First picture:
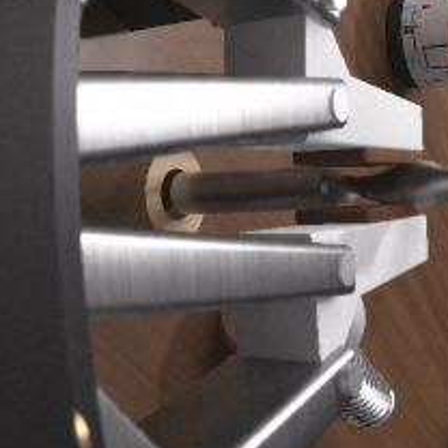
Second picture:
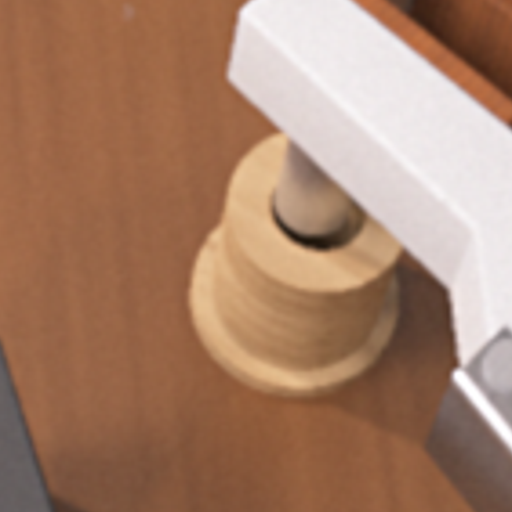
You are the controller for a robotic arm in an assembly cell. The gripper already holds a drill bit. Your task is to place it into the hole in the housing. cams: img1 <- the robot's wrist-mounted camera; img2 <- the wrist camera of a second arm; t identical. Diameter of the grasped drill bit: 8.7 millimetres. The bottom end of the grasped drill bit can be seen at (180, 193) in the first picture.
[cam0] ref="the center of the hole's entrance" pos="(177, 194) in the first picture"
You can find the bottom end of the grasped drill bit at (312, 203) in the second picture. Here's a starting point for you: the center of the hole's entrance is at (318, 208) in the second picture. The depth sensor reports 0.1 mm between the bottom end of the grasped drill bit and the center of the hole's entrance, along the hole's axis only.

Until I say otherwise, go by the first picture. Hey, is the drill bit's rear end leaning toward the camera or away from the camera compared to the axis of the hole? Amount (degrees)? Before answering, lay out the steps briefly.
If it were straight, the drill bit would be seen about 51° from end-on
It's seen about 51° from end-on
Its rear end leans 51 - 51 = 0°
Answer: 0 deg
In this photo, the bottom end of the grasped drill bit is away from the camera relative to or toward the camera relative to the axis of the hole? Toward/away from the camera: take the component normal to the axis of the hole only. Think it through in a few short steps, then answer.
The first picture: leading end at (180, 193), hole at (177, 194)
The second picture: leading end at (312, 203), hole at (318, 208)
Let g be the gap along the axis, d the offset away from the first picture's camera, and s the offset downward in the first picture
s ≈ -0.2 mm
In the first picture it looks 0.7 mm out along the axis: 0.78 g + 0.63 d = 0.7
In the second picture it looks -0.8 mm across the axis (right is positive): -0.89 d + 0.47 s = -0.8
Solving: g = 0.3 mm, d = 0.8 mm
Answer: Away
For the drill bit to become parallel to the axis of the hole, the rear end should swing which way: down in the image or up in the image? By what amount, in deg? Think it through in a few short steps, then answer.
Leading end at (180, 193)
50 mm back along its center line: (401, 185)
If it were straight, that would be at (401, 185)
The difference has a component of 0.0 px up in the image
At about 5.57 px/mm, that's 0.0 / 5.57 = 0.0 mm
Its rear end leans asin(0.0 / 50) = 0° that way
Answer: 0 deg
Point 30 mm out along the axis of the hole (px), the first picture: (300, 190)
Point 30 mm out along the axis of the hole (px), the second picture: (355, 74)
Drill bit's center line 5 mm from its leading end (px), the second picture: (317, 182)
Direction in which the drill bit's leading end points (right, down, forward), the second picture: [-0.06, 0.56, 0.82]
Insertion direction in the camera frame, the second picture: [-0.06, 0.56, 0.82]
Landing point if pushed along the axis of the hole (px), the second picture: (311, 204)
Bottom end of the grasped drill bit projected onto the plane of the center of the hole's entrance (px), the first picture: (179, 193)
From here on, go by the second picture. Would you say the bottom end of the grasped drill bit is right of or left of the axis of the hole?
Left
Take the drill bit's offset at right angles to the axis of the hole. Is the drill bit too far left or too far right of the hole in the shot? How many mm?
Left, 0.8 mm
